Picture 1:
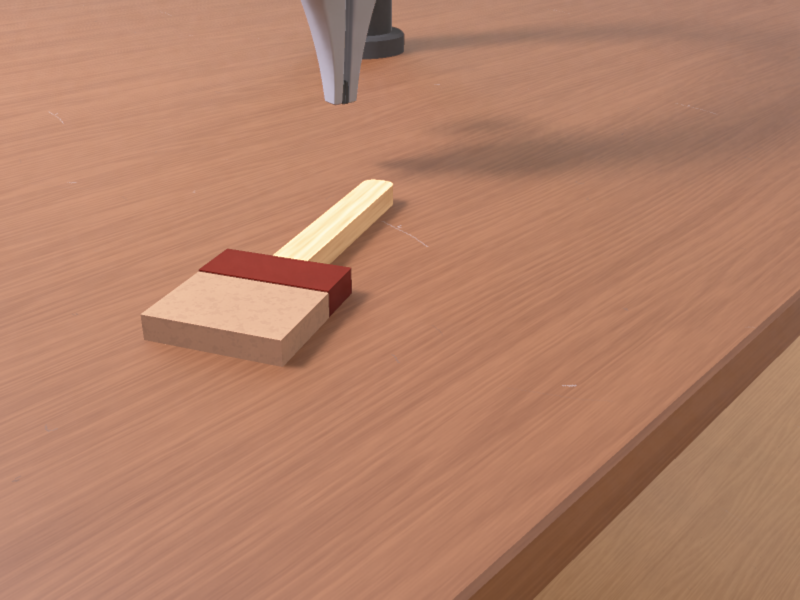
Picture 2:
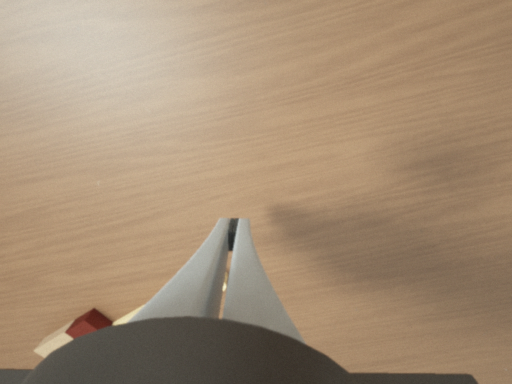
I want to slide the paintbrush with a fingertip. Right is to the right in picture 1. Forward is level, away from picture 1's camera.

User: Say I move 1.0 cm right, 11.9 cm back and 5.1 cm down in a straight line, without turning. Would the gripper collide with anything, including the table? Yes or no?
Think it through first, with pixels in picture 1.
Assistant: Path of the gripper's tip: (340, 102) to (348, 252)
Height above the table: 4.2 cm to -0.9 cm
After 7.8 cm, a finger hits the paintbrush at (358, 186).
Answer: Yes
